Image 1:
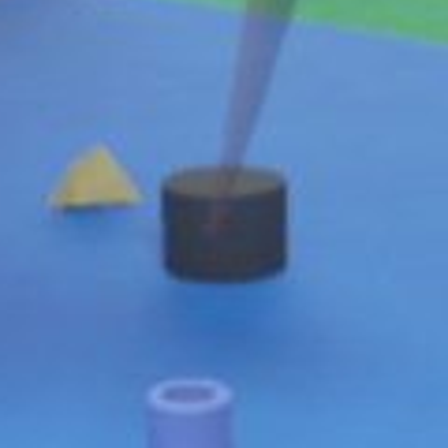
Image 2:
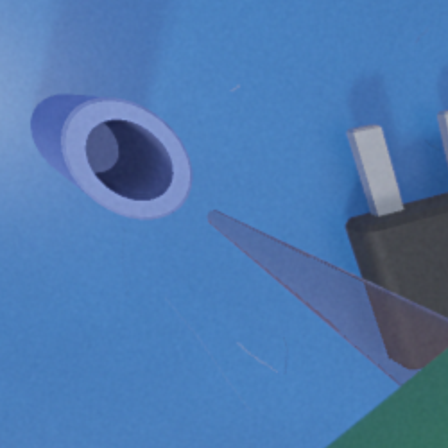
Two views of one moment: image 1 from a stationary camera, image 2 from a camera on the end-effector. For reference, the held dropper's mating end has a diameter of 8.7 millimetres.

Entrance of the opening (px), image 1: (189, 393)
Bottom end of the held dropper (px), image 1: (211, 234)
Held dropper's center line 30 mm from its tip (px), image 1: (255, 62)
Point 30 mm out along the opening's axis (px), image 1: (184, 223)
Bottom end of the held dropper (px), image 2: (215, 218)
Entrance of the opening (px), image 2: (131, 161)
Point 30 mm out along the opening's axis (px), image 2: (181, 182)
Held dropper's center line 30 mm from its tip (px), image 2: (374, 321)
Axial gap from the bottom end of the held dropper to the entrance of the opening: 28 mm
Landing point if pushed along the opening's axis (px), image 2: (162, 192)
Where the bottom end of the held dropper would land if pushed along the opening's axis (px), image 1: (215, 395)
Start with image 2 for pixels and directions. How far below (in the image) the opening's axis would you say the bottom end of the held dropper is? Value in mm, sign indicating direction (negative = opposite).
+4
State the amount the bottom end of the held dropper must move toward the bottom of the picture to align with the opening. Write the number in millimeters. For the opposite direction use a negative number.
-4
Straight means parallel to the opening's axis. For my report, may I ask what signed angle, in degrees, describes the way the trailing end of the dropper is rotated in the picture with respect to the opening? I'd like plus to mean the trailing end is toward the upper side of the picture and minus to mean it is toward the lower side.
-11°
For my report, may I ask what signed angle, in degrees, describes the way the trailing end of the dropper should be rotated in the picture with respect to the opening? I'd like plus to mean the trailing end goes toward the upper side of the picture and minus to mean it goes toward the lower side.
+11°
